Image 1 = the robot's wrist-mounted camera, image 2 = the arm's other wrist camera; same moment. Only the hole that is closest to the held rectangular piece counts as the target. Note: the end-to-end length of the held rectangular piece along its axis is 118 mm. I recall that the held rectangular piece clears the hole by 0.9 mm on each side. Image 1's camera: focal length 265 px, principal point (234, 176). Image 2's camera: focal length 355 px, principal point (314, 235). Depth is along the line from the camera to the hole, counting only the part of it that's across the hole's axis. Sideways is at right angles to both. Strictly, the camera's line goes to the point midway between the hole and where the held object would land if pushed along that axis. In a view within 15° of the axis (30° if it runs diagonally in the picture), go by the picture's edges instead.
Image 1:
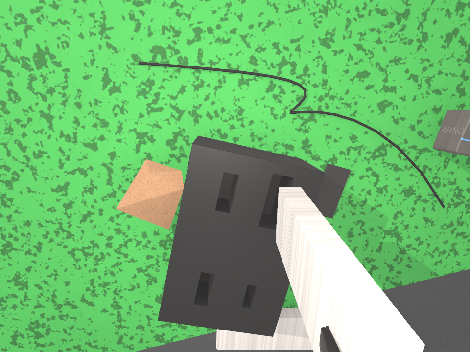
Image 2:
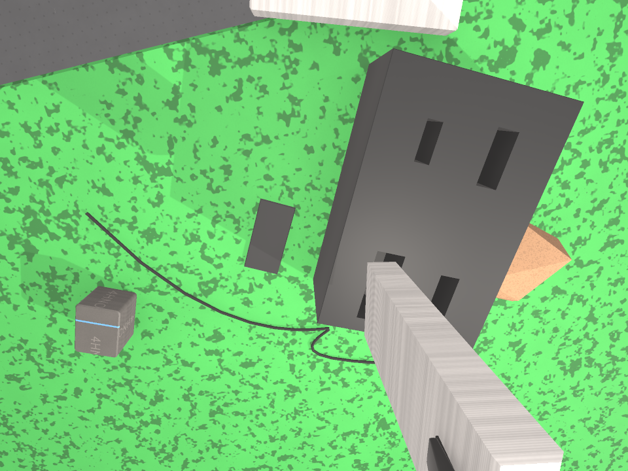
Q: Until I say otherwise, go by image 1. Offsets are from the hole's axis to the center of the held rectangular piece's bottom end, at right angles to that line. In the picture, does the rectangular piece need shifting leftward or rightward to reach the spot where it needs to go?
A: It needs shifting leftward.

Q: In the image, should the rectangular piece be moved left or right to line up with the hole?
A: Left

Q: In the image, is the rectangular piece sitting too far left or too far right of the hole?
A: Right

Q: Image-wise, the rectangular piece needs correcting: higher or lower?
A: Higher

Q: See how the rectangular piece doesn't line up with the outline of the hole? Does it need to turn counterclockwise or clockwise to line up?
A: clockwise

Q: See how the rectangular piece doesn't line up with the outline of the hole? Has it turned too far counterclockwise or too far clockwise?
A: counterclockwise

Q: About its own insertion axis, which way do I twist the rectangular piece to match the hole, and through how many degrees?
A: Clockwise, through 13 degrees.

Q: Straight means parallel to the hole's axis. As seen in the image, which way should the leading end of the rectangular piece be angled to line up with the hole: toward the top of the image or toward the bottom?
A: bottom

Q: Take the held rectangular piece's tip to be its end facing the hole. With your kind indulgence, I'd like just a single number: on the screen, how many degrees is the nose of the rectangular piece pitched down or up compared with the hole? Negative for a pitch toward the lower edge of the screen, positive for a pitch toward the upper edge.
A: +5°

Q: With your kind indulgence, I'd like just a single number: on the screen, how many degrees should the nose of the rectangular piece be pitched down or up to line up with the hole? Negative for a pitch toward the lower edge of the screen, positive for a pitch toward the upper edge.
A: -5°
